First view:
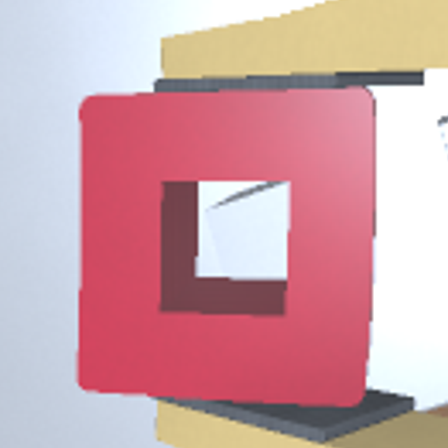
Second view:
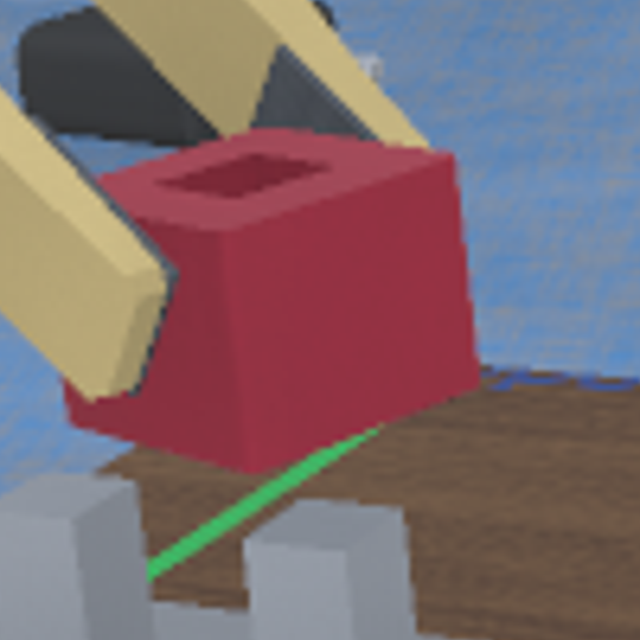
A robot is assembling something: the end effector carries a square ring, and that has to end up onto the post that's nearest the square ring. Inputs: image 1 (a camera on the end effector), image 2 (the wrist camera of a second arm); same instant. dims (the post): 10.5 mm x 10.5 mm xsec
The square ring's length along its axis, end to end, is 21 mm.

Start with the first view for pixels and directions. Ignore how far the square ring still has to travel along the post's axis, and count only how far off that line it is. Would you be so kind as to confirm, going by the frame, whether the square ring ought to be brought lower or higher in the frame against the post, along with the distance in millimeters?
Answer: Lower, 3 mm
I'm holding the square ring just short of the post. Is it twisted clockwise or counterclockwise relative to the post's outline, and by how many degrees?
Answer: Clockwise, 18.3 degrees.
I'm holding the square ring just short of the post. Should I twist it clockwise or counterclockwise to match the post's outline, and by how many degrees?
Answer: Counterclockwise, 18.3 degrees.
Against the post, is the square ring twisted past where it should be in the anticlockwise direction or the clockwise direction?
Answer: clockwise
